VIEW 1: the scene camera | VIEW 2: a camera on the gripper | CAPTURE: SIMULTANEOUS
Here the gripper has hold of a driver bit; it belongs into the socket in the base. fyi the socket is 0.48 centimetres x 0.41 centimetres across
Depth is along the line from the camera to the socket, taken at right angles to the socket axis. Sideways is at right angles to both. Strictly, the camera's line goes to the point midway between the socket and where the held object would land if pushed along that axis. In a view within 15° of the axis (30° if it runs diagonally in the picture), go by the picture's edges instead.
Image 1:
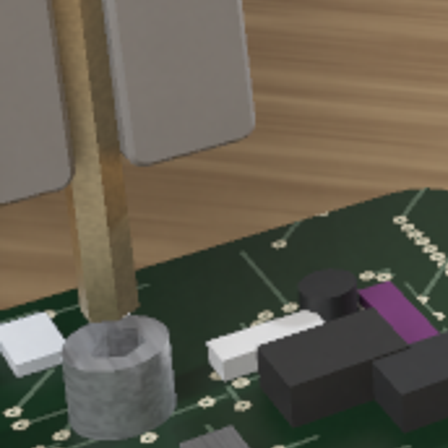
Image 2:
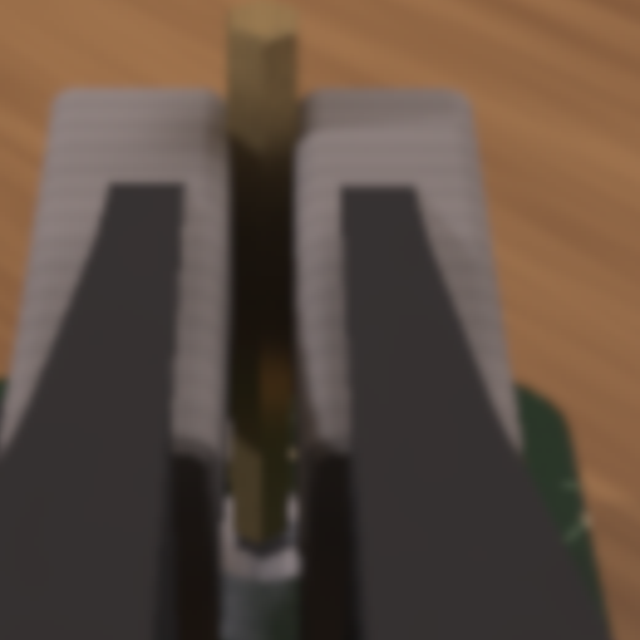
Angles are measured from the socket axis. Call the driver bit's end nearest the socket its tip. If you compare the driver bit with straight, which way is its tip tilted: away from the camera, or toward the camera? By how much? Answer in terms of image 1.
Toward the camera, 2 degrees
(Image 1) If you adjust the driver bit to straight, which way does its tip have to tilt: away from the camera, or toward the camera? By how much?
Away from the camera, 2 degrees
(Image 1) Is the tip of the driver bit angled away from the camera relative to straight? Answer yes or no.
no
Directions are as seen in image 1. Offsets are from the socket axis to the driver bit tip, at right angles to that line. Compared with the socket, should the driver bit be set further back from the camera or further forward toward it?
Further forward
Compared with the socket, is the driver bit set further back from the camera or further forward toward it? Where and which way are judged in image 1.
Further back
